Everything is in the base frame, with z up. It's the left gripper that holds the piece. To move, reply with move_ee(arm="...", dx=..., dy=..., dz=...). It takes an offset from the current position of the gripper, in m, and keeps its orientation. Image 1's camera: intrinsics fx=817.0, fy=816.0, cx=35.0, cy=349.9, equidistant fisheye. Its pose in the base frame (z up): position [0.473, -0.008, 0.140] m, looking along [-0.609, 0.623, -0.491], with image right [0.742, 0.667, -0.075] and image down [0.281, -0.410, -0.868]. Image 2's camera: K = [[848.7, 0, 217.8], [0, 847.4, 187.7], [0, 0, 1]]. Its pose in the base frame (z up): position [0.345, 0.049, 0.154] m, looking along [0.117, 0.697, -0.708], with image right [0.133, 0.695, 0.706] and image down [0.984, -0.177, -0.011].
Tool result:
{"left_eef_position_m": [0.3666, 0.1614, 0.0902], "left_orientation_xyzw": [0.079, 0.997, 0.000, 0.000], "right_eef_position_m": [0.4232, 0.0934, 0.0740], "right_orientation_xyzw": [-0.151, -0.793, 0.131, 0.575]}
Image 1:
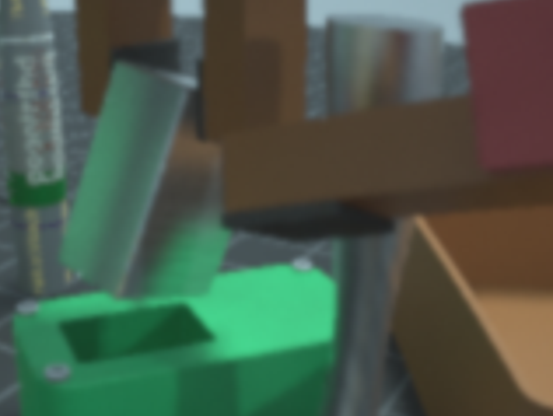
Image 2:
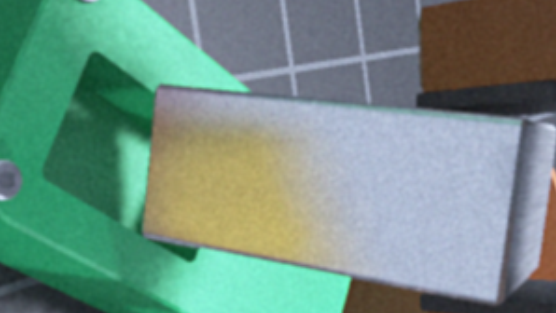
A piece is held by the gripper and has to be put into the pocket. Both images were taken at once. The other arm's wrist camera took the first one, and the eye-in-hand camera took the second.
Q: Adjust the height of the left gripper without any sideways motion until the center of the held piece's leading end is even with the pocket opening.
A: move_ee(arm="left", dx=0.0000, dy=0.0000, dz=-0.0153)
